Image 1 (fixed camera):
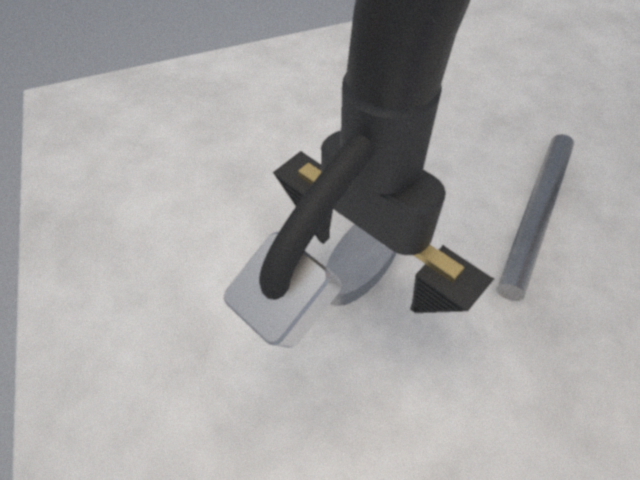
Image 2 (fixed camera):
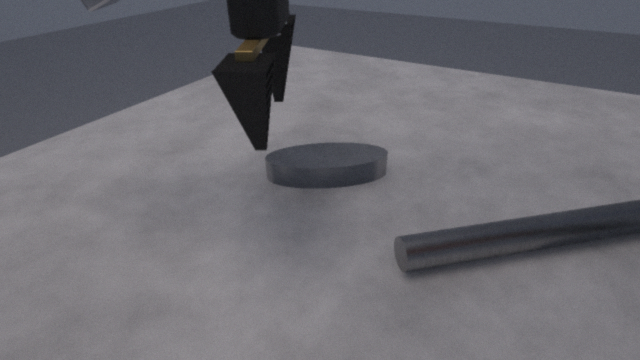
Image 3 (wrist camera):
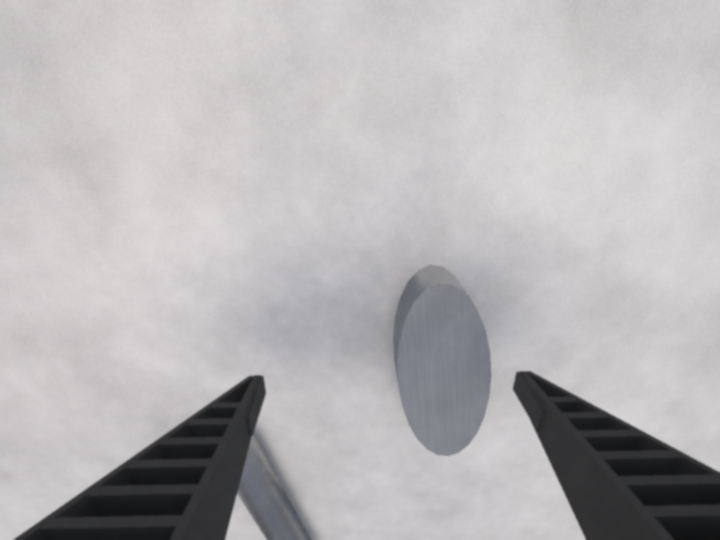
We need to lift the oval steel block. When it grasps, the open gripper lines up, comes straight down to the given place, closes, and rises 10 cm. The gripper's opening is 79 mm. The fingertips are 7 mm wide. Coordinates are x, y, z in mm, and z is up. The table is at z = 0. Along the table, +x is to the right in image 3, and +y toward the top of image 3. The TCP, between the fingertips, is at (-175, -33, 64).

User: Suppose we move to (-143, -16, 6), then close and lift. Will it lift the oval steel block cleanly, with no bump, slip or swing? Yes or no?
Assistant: No

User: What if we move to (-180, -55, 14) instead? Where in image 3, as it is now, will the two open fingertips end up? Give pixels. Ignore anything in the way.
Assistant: (284, 346) and (451, 343)

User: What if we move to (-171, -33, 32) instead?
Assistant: (293, 327) and (489, 324)
